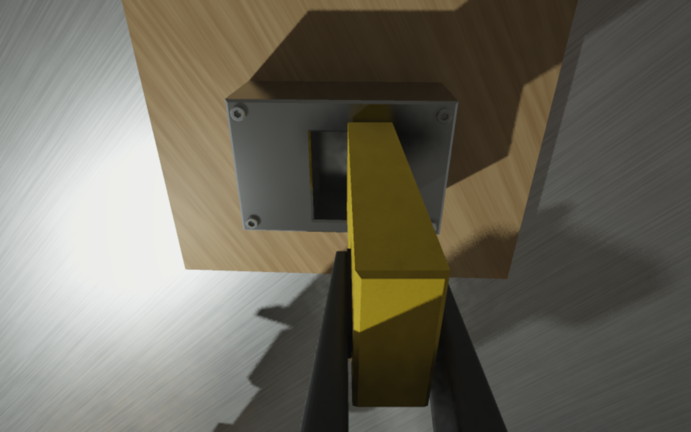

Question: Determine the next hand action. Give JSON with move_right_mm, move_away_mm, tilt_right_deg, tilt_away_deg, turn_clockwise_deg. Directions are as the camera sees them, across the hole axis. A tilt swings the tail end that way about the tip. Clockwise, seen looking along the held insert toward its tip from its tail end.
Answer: {"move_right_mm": -14.4, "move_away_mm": 7.1, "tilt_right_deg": -3, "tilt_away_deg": 0, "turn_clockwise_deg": 0}
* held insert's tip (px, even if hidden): [368, 167]
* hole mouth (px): [335, 179]
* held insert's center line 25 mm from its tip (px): [371, 191]
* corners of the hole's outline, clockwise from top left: [310, 132], [359, 132], [357, 221], [313, 220]
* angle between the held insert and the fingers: 22 degrees
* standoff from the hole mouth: 0.5 mm
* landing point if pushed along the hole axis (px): [368, 166]
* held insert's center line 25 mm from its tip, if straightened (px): [368, 191]
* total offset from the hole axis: 16.1 mm
